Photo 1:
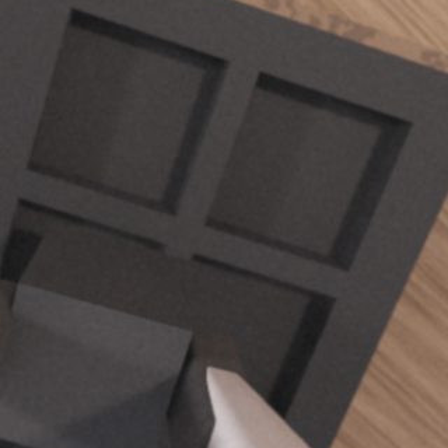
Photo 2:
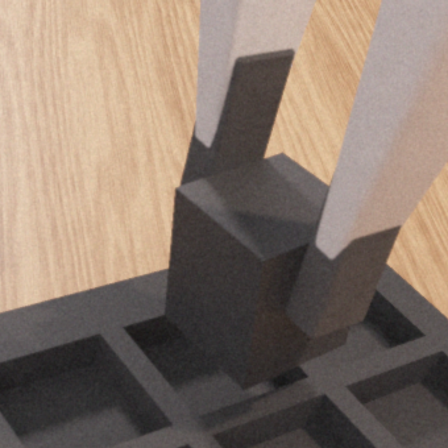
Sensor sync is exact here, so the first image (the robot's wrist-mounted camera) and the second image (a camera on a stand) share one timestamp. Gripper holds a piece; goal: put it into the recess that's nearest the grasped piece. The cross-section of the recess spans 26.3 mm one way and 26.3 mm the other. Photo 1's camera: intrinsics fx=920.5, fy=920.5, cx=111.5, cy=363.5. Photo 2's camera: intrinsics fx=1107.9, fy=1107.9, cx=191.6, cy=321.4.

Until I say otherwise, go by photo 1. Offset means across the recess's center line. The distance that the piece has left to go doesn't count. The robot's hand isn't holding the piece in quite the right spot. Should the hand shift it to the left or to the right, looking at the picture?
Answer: It should shift it to the left.
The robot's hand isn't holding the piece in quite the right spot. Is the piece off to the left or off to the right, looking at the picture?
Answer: It's off to the right.
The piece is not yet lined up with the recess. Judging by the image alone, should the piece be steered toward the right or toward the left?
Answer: Toward the left
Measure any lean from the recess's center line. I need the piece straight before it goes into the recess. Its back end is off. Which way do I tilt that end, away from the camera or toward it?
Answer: Toward the camera.
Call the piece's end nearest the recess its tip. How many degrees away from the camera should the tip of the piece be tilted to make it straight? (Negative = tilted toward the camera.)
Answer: 4°
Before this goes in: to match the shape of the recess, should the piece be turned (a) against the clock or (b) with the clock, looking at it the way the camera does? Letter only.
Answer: b
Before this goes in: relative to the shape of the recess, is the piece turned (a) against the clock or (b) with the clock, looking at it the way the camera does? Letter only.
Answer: a
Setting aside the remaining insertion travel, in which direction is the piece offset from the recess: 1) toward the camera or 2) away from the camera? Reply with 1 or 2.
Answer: 1
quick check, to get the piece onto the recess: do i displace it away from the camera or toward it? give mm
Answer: away from the camera, 2 mm
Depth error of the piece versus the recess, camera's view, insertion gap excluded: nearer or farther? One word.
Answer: nearer
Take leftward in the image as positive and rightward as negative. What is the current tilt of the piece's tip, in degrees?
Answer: -4°
